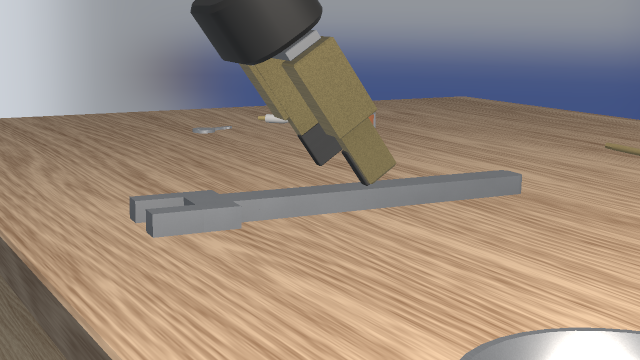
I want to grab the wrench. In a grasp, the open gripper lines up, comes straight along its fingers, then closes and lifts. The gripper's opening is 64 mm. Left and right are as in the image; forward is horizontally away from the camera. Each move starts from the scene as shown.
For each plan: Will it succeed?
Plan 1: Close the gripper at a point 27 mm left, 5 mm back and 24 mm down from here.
No.
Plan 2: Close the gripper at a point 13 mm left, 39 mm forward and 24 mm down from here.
Yes.
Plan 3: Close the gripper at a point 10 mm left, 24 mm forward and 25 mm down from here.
Yes.
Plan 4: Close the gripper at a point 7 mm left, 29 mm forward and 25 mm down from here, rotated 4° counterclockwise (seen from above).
Yes.
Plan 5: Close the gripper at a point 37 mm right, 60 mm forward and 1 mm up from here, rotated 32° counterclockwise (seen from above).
No.
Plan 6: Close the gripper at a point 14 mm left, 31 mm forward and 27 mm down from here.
Yes.
